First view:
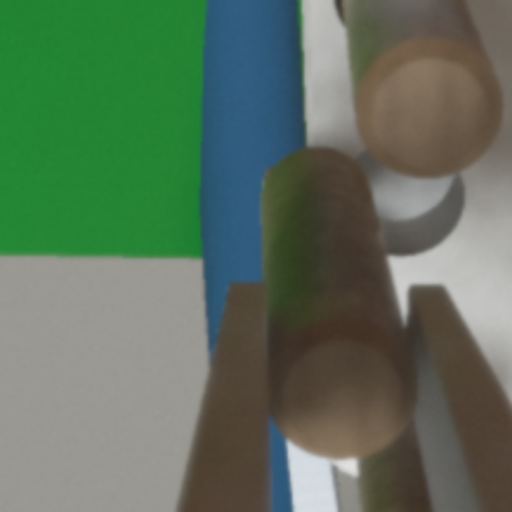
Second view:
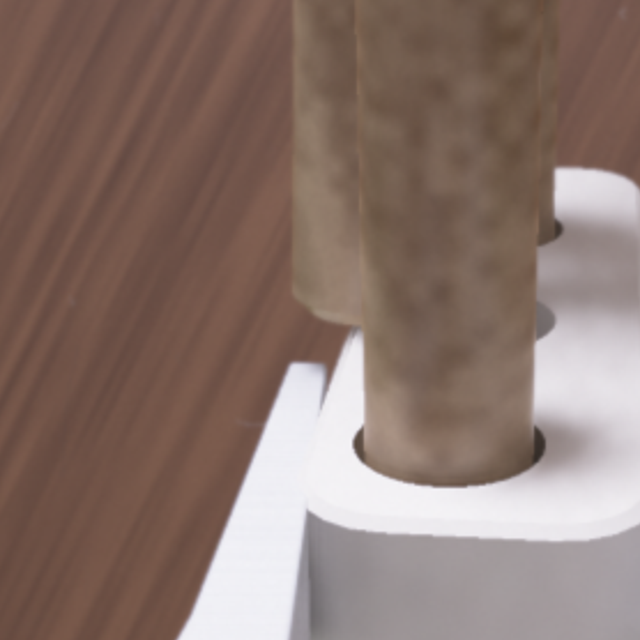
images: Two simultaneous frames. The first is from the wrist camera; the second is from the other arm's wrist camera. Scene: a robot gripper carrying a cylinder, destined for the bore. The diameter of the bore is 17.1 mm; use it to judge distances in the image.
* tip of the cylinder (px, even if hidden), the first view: (316, 196)
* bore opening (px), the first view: (401, 198)
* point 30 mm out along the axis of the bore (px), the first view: (416, 281)
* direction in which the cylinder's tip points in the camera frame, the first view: [0.00, -0.27, 0.96]
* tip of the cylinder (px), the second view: (363, 307)
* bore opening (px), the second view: (473, 318)
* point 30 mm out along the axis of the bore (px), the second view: (475, 33)
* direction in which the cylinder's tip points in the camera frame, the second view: [-0.02, 0.95, 0.31]
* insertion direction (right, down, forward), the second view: [0.01, 0.93, 0.36]
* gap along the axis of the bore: 0.5 mm
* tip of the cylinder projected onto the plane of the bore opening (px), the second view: (363, 312)
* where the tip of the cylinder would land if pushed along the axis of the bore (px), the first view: (316, 195)

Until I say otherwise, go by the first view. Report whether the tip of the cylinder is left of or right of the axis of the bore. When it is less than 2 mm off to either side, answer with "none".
left

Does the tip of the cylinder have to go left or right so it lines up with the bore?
right

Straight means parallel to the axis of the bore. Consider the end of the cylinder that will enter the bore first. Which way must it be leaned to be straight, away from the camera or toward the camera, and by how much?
Toward the camera, 3.3°

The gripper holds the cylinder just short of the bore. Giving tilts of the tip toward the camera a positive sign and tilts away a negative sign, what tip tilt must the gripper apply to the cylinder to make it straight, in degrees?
+3.3°

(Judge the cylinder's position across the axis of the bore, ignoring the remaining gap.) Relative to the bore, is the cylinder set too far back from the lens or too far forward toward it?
Too far forward toward the lens, 1.7 mm.

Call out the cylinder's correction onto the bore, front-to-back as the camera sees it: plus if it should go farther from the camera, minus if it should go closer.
+1.7 mm

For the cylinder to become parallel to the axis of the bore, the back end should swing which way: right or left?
left

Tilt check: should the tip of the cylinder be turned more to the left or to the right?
right
